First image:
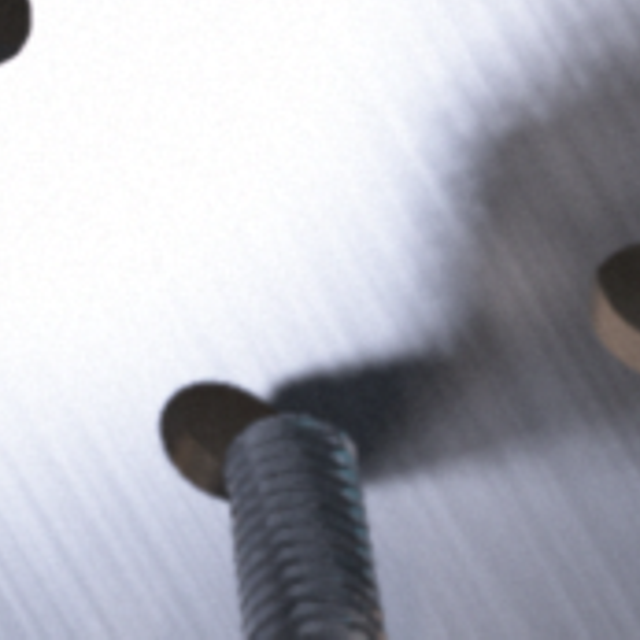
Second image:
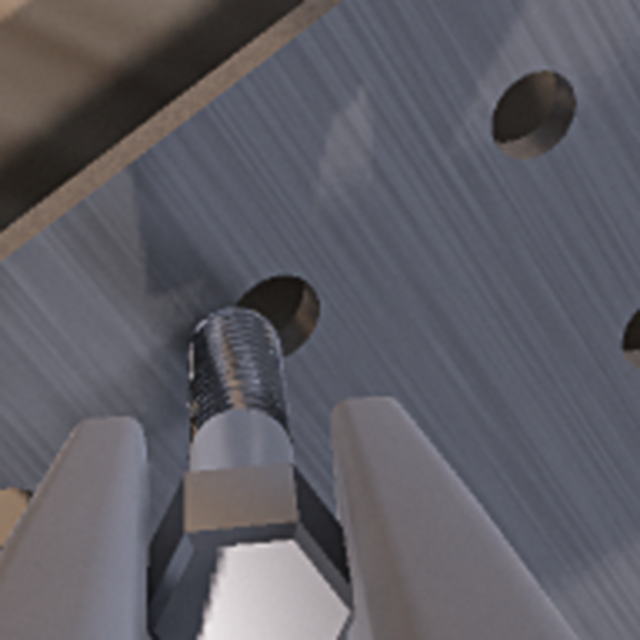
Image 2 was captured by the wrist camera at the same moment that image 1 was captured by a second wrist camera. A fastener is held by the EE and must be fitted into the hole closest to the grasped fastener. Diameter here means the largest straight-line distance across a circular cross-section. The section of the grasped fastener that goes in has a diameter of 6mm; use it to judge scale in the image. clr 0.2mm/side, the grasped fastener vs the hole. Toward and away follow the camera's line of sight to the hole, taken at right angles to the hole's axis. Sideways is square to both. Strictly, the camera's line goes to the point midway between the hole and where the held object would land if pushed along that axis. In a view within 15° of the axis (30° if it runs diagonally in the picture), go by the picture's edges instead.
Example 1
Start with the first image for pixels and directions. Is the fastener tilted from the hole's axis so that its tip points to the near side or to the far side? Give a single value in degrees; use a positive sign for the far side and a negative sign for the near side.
-1
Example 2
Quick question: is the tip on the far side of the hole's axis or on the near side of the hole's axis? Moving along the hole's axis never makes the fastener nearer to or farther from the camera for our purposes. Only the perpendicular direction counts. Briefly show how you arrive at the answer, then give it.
The first image: tip at (290, 462), hole at (226, 442)
The second image: tip at (234, 348), hole at (274, 319)
Let g be the gap along the axis, d the offset away from the first image's camera, and s the offset to the right in the first image
s ≈ 2.9 mm
In the first image it looks -0.6 mm out along the axis: 0.64 g + 0.76 d - 0.01 s = -0.6
In the second image it looks -0.1 mm out along the axis: 0.65 g - 0.49 d - 0.58 s = -0.1
Solving: g = 1.1 mm, d = -1.7 mm
Answer: near side
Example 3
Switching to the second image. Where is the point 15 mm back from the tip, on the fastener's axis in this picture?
(242, 475)
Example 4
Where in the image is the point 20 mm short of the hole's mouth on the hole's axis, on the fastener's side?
(420, 515)
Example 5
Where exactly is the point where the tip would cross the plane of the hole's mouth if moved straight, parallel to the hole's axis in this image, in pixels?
(227, 338)
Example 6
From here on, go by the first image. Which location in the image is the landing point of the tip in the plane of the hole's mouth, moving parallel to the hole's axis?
(297, 446)
